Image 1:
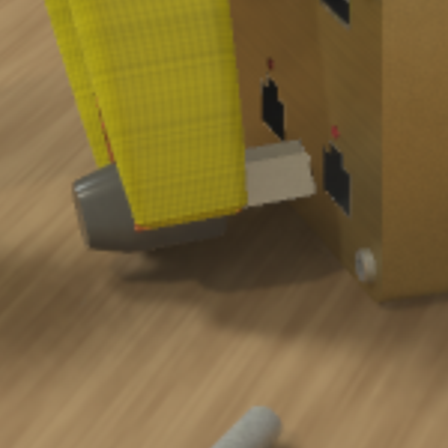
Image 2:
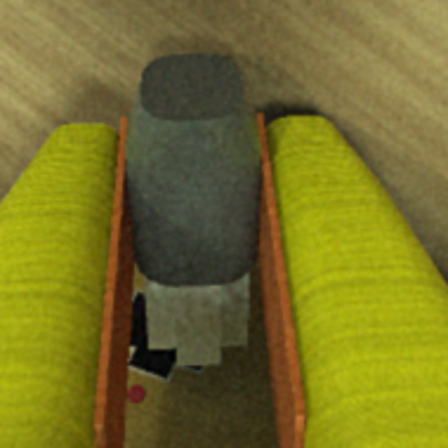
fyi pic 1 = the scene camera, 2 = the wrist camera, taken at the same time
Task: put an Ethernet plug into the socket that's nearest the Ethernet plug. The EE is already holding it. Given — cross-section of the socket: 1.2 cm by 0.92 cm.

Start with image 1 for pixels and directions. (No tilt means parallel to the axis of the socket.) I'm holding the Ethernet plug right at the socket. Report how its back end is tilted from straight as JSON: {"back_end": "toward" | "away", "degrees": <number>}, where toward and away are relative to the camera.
{"back_end": "away", "degrees": 6}
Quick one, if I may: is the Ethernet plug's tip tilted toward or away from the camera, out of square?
Toward
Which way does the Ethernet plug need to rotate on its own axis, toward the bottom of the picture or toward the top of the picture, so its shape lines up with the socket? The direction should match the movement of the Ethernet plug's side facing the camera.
down
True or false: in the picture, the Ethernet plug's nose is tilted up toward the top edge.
True
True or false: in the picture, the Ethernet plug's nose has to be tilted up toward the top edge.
False
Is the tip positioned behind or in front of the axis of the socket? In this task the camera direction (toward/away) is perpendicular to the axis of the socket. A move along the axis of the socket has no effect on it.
behind
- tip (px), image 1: (305, 174)
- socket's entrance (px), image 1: (336, 182)
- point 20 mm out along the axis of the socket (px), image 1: (215, 198)
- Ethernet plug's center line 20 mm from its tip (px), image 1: (182, 196)
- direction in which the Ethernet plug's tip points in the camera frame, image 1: [0.93, -0.23, 0.28]
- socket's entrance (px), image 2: (167, 329)
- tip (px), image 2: (197, 323)
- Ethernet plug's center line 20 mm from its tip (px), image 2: (194, 203)
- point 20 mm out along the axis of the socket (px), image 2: (141, 223)
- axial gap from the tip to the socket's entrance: 3.6 mm
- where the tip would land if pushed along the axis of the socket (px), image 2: (201, 340)
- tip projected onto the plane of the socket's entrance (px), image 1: (326, 171)
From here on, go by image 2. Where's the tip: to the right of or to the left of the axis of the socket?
right
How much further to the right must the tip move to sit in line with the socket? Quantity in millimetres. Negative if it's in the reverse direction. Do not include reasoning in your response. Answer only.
-3.8
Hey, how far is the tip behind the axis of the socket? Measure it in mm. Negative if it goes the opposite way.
-2.8
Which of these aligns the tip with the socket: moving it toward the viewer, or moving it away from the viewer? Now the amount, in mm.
2.8 mm away
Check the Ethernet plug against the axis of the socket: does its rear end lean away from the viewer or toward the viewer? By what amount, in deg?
1 degree away
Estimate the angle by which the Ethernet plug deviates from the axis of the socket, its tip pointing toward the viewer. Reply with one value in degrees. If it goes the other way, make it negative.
1
